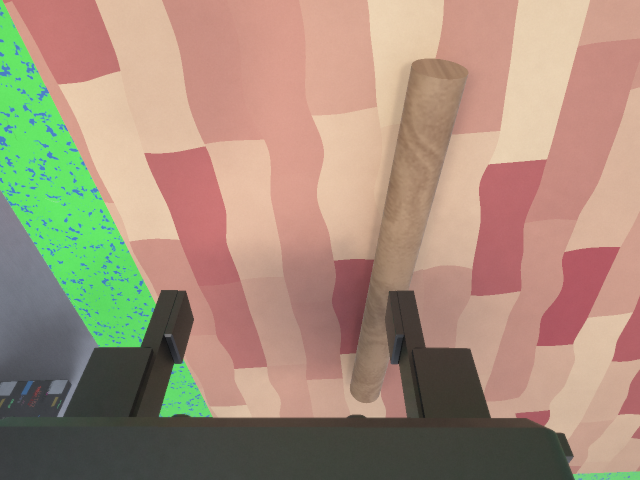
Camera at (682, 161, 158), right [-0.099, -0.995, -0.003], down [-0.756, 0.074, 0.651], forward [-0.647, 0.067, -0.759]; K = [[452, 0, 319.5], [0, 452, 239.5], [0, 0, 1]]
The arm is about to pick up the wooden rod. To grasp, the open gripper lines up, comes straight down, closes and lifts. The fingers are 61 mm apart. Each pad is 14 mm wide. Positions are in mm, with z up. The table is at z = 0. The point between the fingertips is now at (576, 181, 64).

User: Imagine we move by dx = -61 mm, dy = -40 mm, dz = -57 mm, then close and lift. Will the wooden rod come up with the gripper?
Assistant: Yes.

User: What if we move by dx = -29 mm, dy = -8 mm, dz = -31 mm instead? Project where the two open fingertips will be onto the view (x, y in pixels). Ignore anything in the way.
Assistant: (246, 293) and (397, 293)

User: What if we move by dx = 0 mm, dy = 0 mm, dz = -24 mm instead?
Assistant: (205, 253) and (379, 253)

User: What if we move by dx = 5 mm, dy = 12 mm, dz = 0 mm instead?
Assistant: (146, 295) and (346, 296)

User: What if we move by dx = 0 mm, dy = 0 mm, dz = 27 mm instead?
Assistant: (168, 380) and (397, 381)

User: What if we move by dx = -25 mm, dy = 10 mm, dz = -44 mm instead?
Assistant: (207, 266) and (351, 266)

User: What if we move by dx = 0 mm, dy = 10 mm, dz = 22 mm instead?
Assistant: (136, 367) and (358, 368)

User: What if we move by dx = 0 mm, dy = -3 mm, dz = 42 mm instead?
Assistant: (166, 437) and (420, 438)
